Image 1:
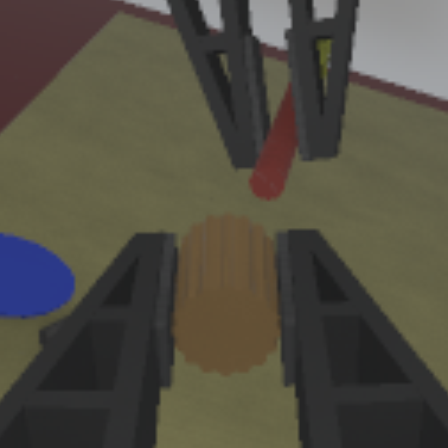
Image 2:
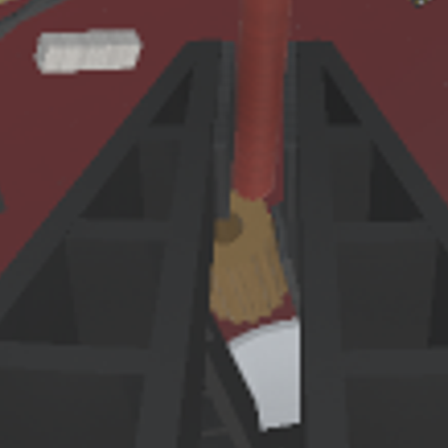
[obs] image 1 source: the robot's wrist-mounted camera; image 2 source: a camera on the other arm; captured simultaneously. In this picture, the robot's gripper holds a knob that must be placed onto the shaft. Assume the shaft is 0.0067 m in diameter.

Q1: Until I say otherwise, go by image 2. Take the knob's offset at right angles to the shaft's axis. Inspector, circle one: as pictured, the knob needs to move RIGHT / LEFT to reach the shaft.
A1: Right
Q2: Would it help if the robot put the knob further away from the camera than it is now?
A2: No
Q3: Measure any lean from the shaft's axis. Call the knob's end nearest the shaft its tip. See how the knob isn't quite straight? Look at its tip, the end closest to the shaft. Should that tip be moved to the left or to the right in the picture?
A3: Right
